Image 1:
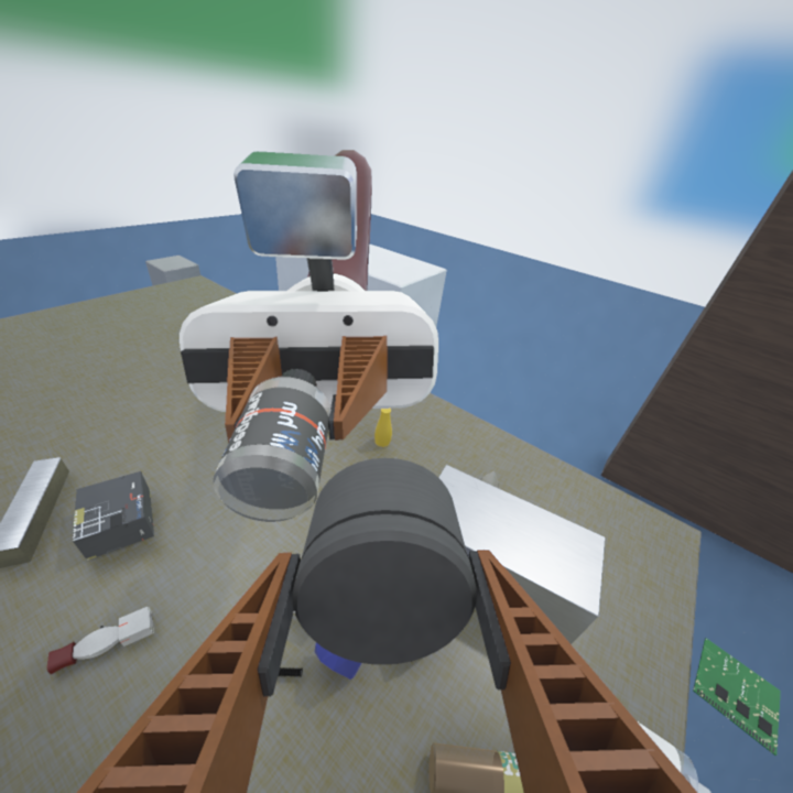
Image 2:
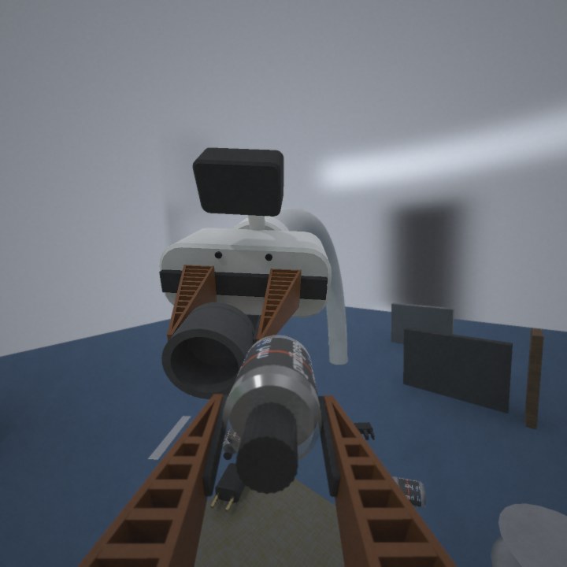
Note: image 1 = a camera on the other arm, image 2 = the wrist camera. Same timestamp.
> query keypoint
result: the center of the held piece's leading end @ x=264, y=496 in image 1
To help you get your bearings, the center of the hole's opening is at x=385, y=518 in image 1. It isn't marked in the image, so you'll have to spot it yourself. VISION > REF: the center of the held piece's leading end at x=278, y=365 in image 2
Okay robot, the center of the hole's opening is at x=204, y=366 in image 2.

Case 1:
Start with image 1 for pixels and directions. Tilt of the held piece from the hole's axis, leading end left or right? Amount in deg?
4° right
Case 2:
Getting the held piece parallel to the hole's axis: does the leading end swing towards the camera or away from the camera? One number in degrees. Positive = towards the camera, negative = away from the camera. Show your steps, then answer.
Leading end at x=264, y=496
30 mm back along its center line: x=288, y=416
If it were straight, that would be at x=292, y=437
The difference has a component of 21.5 px towards the camera
At about 2.82 px/mm, that's 21.5 / 2.82 = 7.6 mm
Its tail end leans asin(7.6 / 30) = 15° that way, so its leading end points away from the camera
=> 15
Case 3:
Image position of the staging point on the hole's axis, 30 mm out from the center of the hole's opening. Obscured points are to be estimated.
x=384, y=453
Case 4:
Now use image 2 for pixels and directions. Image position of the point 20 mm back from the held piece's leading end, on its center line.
x=275, y=393
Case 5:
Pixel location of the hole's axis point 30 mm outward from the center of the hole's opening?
x=171, y=434
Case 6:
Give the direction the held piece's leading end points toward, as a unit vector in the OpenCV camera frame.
[0.03, -0.11, 0.99]
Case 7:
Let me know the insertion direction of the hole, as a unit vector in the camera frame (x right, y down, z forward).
[0.04, -0.37, 0.93]
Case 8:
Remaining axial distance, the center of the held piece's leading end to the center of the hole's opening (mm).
2.9 mm
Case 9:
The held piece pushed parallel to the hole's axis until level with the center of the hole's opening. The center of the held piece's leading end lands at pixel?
x=278, y=360
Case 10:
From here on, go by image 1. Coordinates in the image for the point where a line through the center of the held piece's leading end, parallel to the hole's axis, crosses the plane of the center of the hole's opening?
x=260, y=504
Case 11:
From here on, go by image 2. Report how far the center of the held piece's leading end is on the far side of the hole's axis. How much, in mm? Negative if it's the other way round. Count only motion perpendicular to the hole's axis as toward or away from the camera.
-12.1
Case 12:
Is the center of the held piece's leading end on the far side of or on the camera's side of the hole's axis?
camera's side
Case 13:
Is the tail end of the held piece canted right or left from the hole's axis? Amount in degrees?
4° left
